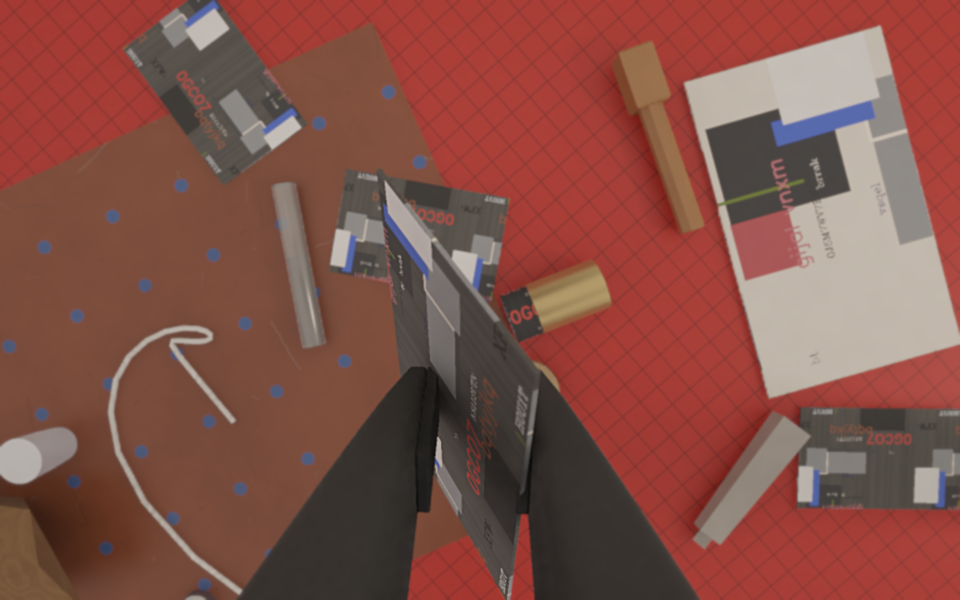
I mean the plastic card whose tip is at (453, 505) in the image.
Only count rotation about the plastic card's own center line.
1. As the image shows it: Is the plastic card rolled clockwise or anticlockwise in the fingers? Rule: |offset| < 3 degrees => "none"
Anticlockwise
